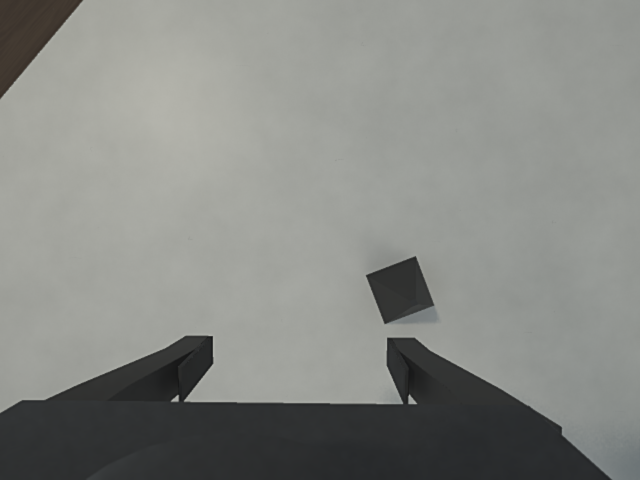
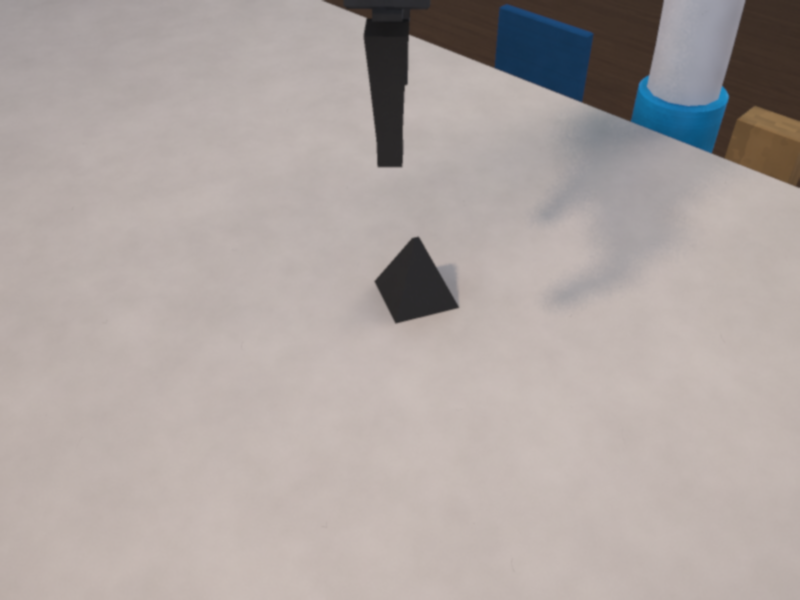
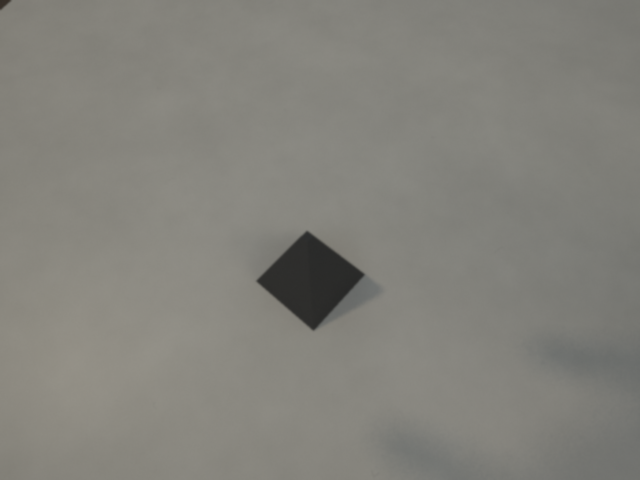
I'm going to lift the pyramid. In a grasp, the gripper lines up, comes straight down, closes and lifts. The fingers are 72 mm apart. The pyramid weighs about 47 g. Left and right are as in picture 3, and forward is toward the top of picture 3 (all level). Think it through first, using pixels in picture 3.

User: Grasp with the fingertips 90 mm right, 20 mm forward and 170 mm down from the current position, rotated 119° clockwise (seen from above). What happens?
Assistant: Open fingertips: (325, 330) and (329, 220)
Their height above the table: 26 mm
Way in: clear.
The fingers overlap it by 24 mm from their tips.
They meet a corner or a slope.
That's too steep for friction to hold.
Answer: It slips out as the fingers close.
